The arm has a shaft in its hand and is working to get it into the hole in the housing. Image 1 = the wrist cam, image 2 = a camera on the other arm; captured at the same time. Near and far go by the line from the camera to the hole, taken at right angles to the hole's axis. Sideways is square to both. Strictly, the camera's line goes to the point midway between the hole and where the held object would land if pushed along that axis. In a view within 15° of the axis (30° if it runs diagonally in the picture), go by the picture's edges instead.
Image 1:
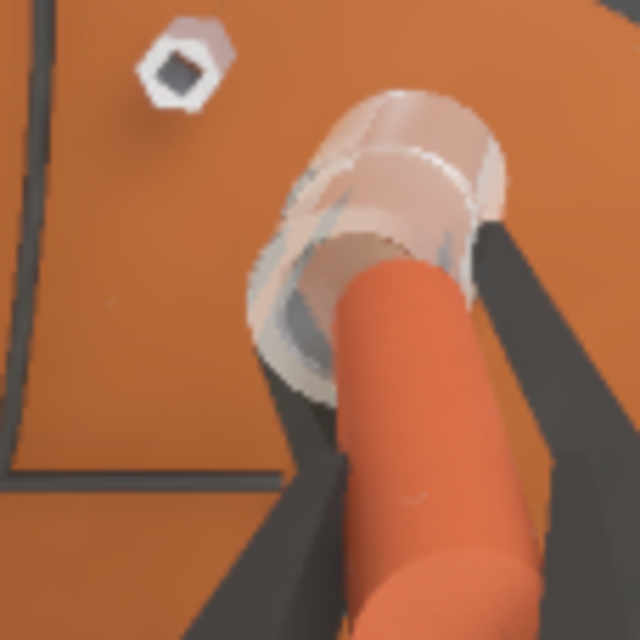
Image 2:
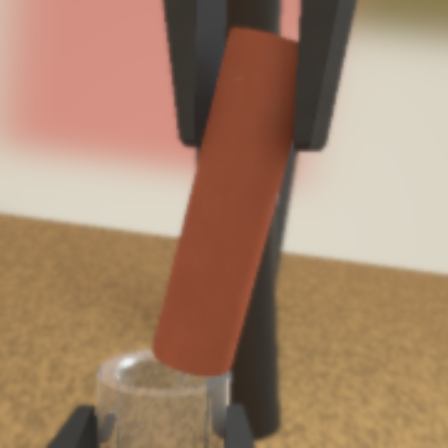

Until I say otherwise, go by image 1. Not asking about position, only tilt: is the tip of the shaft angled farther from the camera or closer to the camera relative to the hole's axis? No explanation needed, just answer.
Farther
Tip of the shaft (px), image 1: (401, 322)
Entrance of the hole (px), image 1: (357, 309)
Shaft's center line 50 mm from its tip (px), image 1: (431, 494)
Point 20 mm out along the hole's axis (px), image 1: (331, 371)
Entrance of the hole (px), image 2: (164, 370)
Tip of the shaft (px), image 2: (191, 357)
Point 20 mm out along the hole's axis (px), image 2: (166, 294)
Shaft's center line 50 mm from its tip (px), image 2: (242, 162)
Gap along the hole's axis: 4.6 mm
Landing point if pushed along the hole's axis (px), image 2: (190, 375)
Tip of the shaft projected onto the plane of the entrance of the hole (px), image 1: (406, 309)
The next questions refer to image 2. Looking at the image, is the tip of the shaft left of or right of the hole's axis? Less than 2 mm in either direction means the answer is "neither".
Right
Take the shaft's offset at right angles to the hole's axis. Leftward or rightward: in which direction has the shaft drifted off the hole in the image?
Rightward
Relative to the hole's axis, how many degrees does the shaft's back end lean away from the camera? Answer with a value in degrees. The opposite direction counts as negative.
-4
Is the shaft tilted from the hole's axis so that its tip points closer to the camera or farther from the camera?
Farther
